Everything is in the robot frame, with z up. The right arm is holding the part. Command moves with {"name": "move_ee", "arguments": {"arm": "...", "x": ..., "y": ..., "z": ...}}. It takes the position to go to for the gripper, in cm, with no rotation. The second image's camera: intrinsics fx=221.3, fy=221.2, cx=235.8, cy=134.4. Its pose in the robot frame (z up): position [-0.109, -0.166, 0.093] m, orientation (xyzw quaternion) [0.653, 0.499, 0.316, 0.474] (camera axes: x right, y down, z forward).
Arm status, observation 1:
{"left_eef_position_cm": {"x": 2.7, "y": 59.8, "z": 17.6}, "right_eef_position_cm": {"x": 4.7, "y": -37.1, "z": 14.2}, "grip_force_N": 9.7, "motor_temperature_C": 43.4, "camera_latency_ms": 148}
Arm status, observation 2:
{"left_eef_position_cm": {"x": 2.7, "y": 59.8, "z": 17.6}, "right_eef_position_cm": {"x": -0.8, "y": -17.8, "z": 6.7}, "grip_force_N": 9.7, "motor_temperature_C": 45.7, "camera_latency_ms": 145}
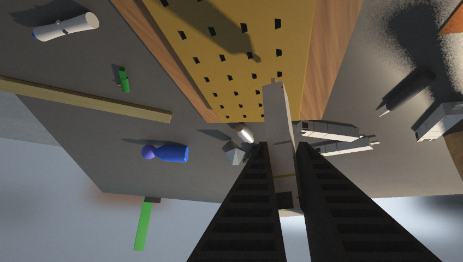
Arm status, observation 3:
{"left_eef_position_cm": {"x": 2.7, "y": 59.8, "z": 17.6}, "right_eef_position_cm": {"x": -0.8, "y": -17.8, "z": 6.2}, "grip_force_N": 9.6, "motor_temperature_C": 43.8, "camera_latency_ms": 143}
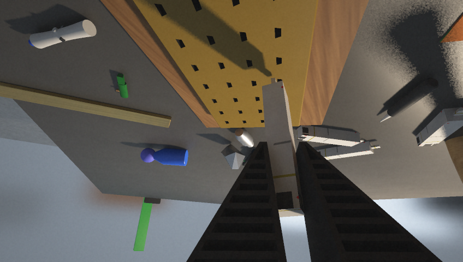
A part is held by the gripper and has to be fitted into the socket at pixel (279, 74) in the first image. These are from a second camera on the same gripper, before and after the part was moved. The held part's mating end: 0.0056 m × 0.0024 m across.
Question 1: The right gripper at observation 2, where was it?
{"x": -0.8, "y": -17.8, "z": 6.7}
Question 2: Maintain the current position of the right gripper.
{"name": "move_ee", "arguments": {"arm": "right", "x": -0.8, "y": -17.8, "z": 6.2}}
